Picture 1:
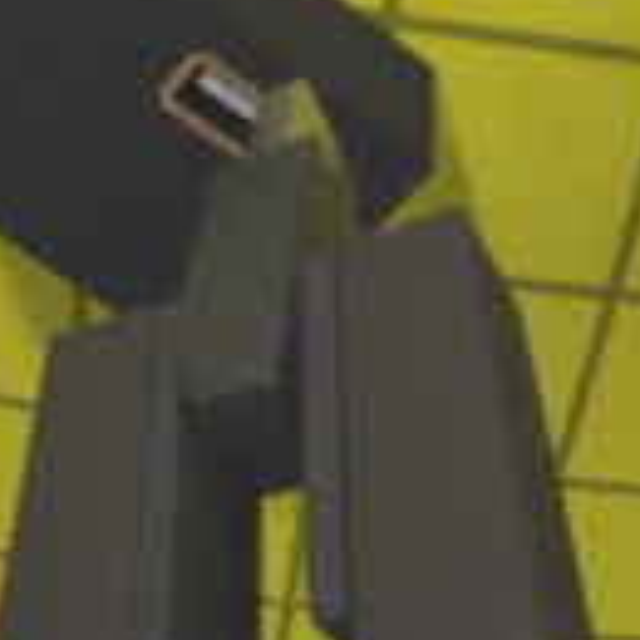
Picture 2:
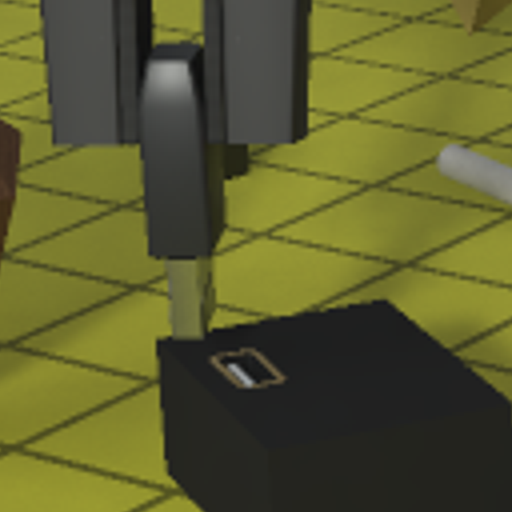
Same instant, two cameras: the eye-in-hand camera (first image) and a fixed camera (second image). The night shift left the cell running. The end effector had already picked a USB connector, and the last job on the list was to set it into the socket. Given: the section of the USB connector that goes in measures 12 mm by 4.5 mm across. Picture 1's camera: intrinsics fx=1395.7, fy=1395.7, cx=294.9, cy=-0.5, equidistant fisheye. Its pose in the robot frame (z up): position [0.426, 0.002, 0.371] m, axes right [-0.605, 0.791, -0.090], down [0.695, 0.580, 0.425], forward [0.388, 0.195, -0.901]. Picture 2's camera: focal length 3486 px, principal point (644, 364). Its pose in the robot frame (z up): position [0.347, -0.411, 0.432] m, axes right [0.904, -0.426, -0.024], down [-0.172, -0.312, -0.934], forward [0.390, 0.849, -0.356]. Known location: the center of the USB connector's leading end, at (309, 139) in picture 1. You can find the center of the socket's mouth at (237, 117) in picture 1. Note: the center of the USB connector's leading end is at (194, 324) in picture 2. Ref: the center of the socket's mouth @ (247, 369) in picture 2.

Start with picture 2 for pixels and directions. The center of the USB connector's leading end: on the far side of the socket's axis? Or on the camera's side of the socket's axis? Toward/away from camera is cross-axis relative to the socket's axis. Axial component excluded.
far side

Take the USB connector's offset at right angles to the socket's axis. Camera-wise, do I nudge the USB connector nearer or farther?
nearer

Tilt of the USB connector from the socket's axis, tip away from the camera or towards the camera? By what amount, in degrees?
0 degrees

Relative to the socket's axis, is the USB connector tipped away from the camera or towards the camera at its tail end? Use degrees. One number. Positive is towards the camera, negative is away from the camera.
0

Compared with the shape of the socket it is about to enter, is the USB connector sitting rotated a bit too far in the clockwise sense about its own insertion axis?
Yes

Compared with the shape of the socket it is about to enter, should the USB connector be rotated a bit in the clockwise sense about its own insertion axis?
No

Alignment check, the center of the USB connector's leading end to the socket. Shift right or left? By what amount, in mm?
6.9 mm right

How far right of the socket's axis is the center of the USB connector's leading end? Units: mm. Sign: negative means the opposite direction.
-6.9
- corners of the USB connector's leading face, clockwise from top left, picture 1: (257, 94), (303, 77), (359, 184), (314, 199)
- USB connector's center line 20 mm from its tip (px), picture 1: (288, 271)
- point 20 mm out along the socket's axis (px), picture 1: (206, 237)
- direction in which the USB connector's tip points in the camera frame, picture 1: [0.09, -0.43, 0.90]
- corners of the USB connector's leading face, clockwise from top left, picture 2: (185, 309), (216, 309), (203, 338), (171, 339)
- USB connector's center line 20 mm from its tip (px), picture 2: (184, 188)
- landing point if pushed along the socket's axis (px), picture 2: (197, 365)
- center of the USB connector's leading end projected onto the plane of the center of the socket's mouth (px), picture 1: (314, 105)
